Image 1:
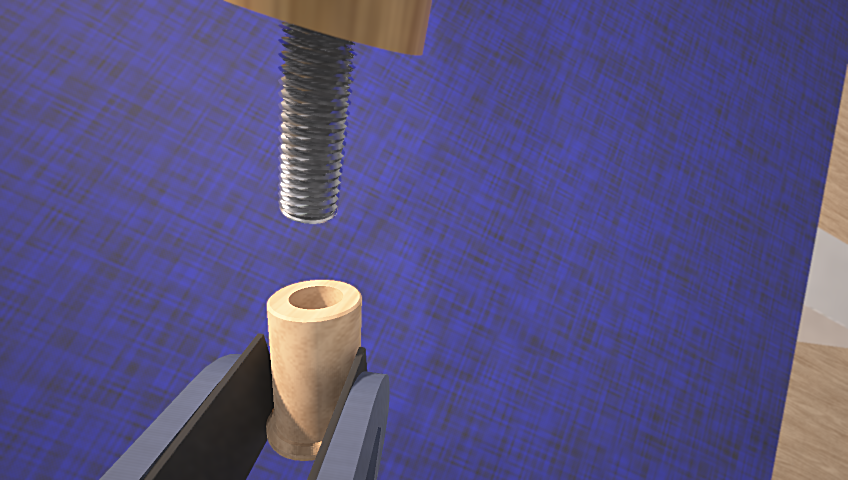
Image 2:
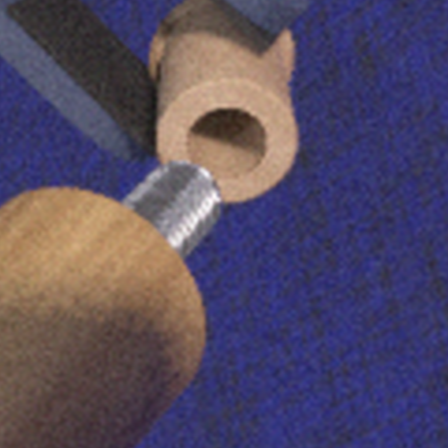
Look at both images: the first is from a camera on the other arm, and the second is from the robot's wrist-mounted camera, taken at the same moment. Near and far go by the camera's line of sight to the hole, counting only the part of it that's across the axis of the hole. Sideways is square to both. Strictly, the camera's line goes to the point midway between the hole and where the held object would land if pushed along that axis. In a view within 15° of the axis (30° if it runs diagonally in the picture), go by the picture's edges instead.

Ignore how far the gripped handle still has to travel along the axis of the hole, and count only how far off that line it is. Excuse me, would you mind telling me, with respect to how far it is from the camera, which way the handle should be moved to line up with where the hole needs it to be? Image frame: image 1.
Farther from the camera
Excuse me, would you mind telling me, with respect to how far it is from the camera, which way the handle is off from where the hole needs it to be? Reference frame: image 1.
Too near the camera
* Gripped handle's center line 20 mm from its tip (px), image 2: (98, 289)
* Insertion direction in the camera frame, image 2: [0.14, -0.50, 0.85]
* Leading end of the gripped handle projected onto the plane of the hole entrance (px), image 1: (311, 311)
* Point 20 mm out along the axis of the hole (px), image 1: (314, 180)
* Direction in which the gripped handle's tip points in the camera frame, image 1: [-0.27, 0.79, 0.55]
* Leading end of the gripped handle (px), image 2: (185, 195)
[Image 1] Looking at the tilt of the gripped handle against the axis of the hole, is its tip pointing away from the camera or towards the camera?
Away
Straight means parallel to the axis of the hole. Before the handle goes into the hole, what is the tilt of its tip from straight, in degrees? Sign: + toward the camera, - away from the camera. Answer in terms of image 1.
-21°
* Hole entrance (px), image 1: (316, 296)
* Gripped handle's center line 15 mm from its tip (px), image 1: (315, 101)
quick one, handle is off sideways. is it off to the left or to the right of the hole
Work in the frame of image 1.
to the left
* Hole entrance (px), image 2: (226, 144)
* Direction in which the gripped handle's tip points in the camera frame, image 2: [0.50, -0.43, 0.75]
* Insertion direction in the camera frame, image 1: [-0.08, 0.96, 0.28]
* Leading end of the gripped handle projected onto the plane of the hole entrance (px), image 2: (185, 125)
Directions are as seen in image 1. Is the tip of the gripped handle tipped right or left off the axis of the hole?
Left
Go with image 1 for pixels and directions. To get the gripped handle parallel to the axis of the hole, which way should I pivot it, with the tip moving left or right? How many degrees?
4 deg right
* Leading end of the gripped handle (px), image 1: (309, 209)
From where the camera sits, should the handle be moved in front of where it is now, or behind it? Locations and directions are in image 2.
behind
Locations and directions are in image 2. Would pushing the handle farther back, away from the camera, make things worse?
No
